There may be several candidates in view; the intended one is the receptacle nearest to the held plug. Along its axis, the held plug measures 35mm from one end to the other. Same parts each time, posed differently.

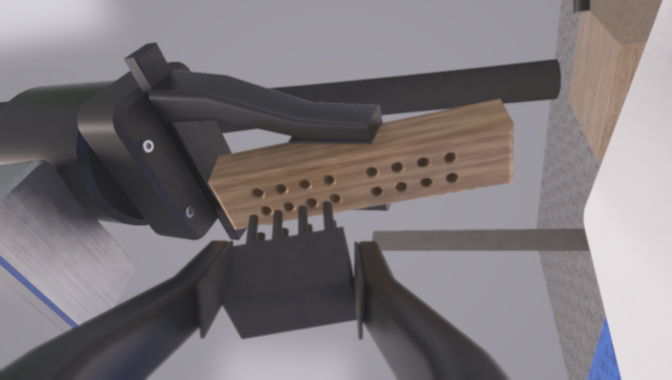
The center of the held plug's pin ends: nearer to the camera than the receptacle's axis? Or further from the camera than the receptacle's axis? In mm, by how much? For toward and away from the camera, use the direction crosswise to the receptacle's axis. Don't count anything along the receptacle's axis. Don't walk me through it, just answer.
5.4 mm further
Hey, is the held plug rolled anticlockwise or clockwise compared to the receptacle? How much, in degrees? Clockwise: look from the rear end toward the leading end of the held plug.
4° clockwise
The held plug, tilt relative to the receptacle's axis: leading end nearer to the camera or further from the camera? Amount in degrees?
2° further
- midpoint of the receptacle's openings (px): [296, 196]
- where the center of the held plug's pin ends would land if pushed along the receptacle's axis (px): [295, 208]

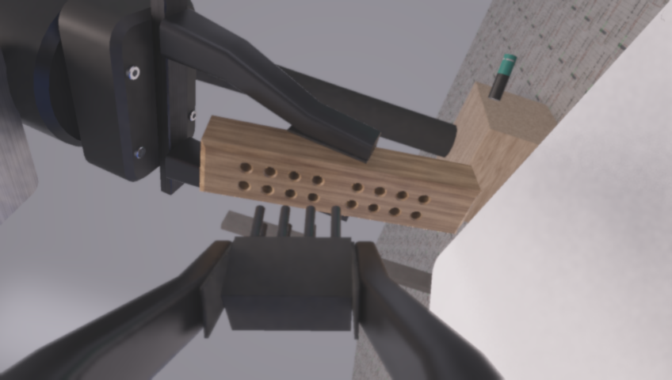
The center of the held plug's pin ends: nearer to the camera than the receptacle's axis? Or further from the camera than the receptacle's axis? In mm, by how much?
3.1 mm further
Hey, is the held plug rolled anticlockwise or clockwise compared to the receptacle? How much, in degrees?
13° anticlockwise
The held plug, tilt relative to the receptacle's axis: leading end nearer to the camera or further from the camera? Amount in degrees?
1° nearer
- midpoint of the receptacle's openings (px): [280, 183]
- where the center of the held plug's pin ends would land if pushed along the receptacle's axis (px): [301, 193]

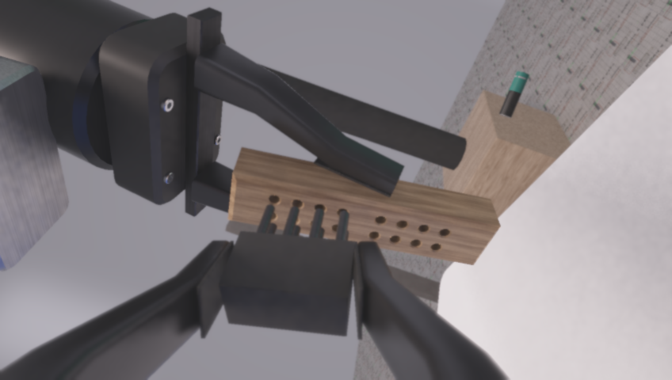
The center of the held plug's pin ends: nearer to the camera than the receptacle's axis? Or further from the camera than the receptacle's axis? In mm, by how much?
6.1 mm nearer
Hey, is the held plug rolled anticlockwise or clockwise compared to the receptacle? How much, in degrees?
13° anticlockwise
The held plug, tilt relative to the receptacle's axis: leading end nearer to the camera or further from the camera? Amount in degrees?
1° further
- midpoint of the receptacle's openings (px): [306, 215]
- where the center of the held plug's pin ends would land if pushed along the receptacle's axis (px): [309, 202]

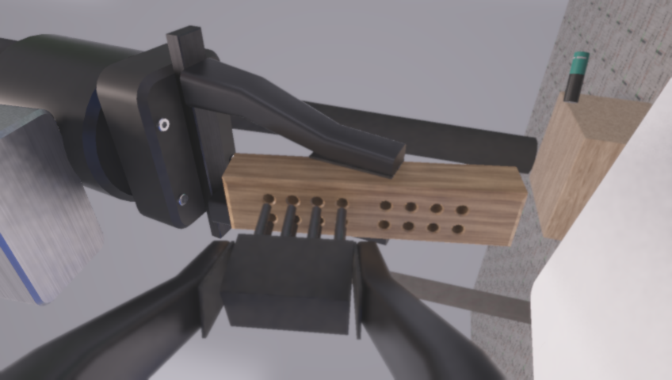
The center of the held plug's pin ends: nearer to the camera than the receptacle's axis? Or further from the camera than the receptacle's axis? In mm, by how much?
0.2 mm further
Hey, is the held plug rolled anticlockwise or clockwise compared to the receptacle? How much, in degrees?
0°
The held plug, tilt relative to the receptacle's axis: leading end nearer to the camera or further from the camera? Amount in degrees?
6° nearer
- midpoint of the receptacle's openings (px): [305, 211]
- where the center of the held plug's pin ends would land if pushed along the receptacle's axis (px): [306, 212]
